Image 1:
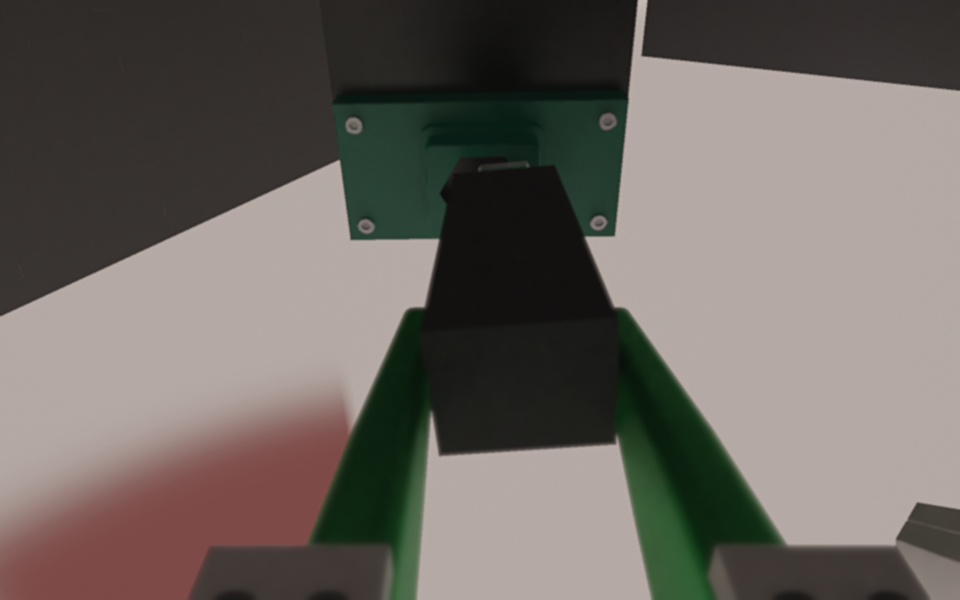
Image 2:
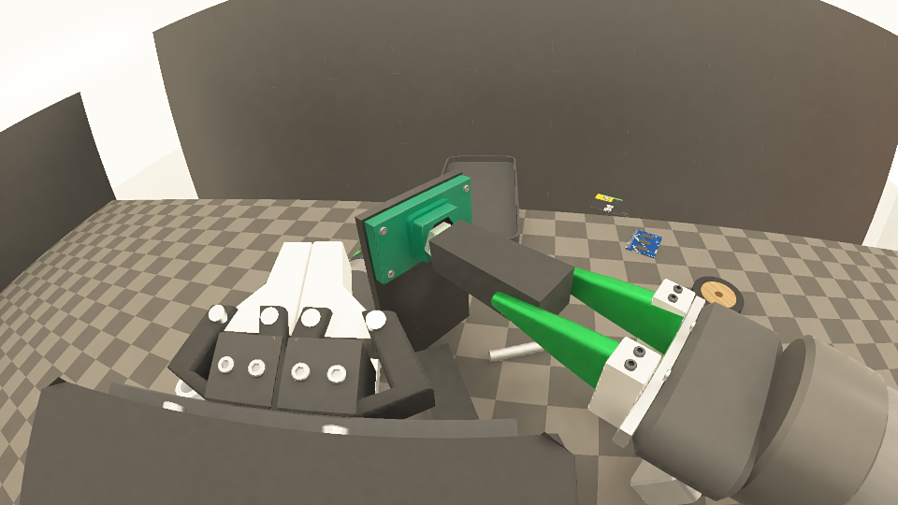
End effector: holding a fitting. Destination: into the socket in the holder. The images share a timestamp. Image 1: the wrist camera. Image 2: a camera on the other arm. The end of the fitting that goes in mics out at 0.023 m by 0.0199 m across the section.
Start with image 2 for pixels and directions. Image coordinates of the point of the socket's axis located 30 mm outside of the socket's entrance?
x=480, y=253

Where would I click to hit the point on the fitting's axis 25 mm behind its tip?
x=469, y=256

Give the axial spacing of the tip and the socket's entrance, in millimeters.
2.4 mm

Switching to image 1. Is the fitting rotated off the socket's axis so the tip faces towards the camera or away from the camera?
Away

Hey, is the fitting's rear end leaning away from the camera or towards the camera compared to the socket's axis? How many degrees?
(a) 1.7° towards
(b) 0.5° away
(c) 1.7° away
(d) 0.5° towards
a

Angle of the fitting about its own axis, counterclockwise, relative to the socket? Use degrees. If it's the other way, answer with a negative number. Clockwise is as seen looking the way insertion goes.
4.1

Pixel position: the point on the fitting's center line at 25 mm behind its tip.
x=509, y=239

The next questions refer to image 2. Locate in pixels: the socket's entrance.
x=442, y=235

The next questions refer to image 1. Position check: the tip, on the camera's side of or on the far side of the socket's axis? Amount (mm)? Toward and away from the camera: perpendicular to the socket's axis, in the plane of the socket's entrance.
Far side, 0.7 mm

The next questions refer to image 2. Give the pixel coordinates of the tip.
x=438, y=239

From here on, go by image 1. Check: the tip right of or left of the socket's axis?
Right

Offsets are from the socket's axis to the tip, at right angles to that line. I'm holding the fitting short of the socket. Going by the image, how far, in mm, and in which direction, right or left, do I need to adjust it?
5.9 mm, left

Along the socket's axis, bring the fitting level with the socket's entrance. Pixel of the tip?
x=505, y=194

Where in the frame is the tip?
x=505, y=198

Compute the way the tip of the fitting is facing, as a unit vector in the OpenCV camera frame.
[0.00, -0.51, 0.86]

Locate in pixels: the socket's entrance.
x=483, y=193

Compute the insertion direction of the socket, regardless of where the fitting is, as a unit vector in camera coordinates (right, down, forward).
[0.00, -0.53, 0.85]

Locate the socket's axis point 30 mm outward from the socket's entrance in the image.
x=483, y=246

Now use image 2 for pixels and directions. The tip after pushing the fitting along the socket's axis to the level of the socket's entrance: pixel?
x=435, y=238

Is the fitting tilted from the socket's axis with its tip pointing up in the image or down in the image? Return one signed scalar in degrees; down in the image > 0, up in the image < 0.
-1.3

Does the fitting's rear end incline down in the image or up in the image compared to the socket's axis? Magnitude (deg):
Down, 1.3°
